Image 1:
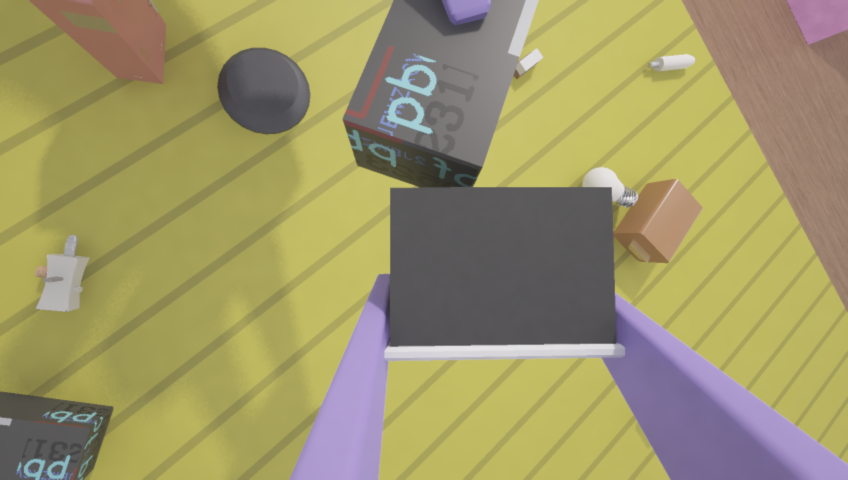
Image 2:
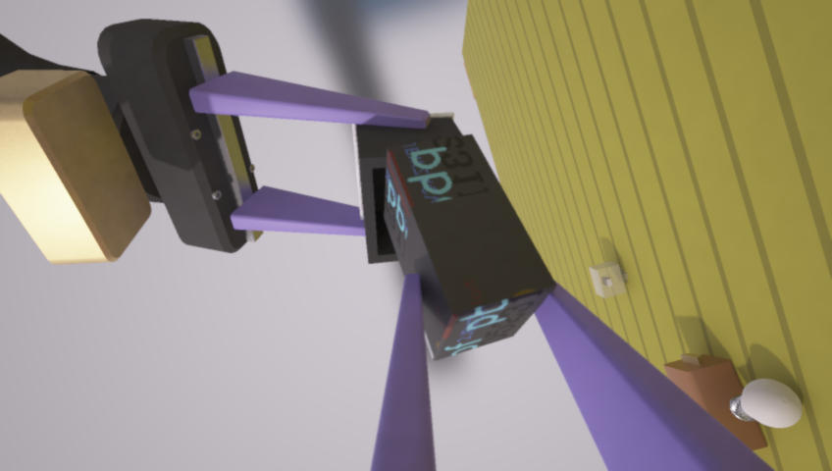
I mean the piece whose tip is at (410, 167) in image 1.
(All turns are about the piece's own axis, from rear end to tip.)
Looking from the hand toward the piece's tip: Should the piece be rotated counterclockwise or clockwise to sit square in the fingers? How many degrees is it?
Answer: Counterclockwise, 6°
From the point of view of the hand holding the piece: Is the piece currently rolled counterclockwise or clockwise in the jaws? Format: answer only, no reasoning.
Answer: Clockwise
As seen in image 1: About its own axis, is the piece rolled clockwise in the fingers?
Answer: No
